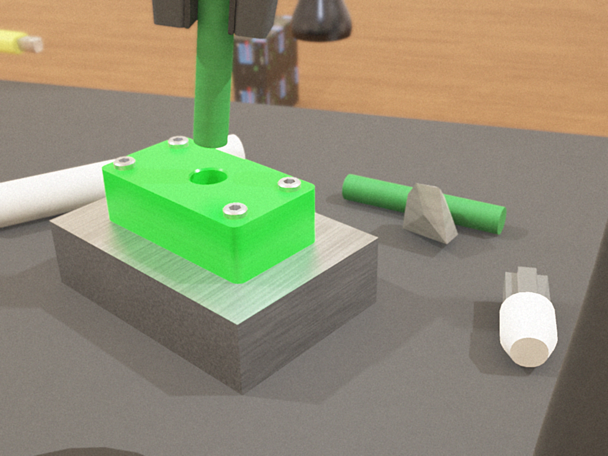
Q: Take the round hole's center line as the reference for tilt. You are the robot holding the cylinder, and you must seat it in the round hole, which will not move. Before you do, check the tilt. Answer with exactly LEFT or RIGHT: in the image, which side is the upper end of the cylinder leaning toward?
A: RIGHT

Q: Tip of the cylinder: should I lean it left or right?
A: Right.

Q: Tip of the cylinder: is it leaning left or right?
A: Left.

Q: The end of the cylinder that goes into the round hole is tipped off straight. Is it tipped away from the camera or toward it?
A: away

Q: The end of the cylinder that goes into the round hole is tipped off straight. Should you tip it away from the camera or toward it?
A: toward

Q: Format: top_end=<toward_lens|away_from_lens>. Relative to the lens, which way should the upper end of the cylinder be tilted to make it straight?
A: top_end=away_from_lens

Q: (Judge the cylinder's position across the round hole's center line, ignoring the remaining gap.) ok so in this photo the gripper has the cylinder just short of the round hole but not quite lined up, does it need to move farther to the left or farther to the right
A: farther to the left
